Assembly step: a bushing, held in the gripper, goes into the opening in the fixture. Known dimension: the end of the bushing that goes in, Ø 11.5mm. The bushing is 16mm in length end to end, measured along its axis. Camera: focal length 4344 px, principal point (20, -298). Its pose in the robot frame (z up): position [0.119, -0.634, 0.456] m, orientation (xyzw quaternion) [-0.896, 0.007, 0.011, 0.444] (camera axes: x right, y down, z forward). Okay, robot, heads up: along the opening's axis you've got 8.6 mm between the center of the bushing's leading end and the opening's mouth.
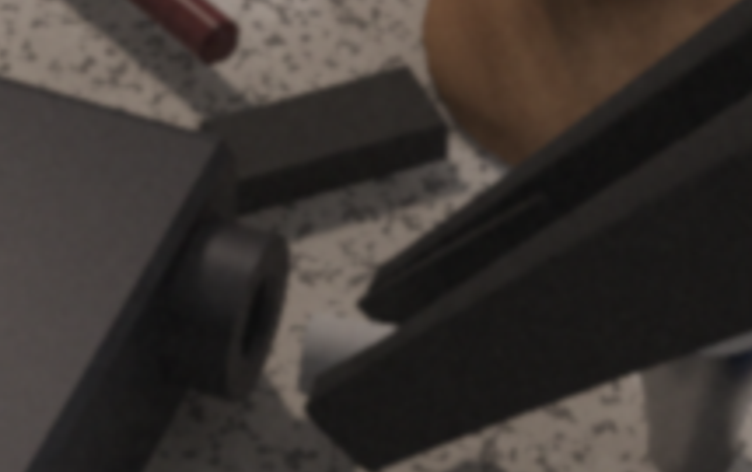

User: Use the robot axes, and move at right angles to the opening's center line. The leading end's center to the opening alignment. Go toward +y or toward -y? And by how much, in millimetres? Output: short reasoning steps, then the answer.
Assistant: Move toward the bottom of the picture ≈ -2.6 mm, along [-0.30, -0.67, -0.68]
Move away from the viewer ≈ 1.9 mm, along [0.28, 0.62, -0.74]
y: -2.6 × -0.67 + 1.9 × 0.62 = 2.9 mm
Answer: 2.9 mm +y

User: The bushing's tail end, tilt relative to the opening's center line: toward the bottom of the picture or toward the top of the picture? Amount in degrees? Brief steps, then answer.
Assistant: Leading end at (308, 353)
10 mm back along its center line: (378, 366)
If it were straight, that would be at (376, 373)
The difference has a component of 7.6 px toward the top of the picture
At about 7.31 px/mm, that's 7.6 / 7.31 = 1.0 mm
Its tail end leans asin(1.0 / 10) = 6° that way, so its leading end points toward the bottom of the picture
Answer: 6° up

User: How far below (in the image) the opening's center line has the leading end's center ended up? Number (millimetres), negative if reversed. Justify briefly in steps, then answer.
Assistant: Leading end at (308, 353), opening at (259, 319)
Gap along the axis ≈ 8.6 mm
Pushed straight in, it lands at (250, 336)
Its miss has a component of 19.1 px toward the bottom of the picture
Scale that way ≈ 7.22 px/mm
Offset = 19.1 / 7.22 = 2.6 mm
Answer: 2.6

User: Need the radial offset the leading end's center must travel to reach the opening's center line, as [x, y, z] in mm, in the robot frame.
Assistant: [1.3, 3.0, 0.4]

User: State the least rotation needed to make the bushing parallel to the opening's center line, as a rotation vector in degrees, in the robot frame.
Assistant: [1, 2, -7]

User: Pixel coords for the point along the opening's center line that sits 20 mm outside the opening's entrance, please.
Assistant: (394, 358)

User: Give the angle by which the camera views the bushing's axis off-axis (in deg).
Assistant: 79

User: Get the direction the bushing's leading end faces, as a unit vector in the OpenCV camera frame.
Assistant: [-0.95, -0.14, 0.27]

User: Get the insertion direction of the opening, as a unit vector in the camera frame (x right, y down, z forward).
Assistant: [-0.91, -0.23, 0.34]

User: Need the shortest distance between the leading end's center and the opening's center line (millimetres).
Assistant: 3.3
